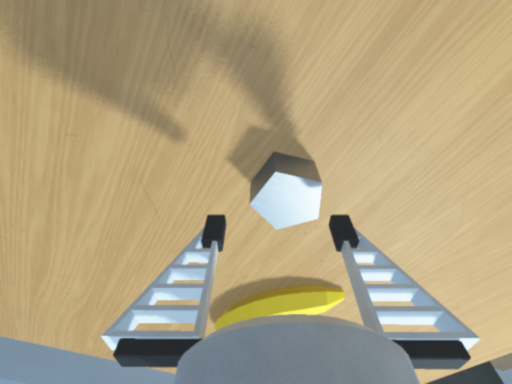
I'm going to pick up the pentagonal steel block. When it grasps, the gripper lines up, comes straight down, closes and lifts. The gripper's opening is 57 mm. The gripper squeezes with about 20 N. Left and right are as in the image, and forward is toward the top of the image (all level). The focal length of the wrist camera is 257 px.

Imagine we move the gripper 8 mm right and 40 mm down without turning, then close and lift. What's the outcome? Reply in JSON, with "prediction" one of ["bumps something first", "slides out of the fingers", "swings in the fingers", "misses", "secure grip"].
{"prediction": "secure grip"}

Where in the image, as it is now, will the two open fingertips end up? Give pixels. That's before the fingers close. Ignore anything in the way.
(244, 180) and (328, 180)

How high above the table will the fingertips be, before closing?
3 mm

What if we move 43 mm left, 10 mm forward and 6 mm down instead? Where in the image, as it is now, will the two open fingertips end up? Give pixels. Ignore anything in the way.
(148, 199) and (251, 199)

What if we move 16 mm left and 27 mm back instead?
(203, 251) and (295, 252)

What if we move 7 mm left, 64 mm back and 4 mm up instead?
(222, 292) and (304, 292)

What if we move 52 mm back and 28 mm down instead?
(235, 245) and (309, 245)

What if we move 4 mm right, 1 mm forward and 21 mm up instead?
(229, 247) and (347, 247)

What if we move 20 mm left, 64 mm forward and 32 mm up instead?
(136, 135) and (323, 134)
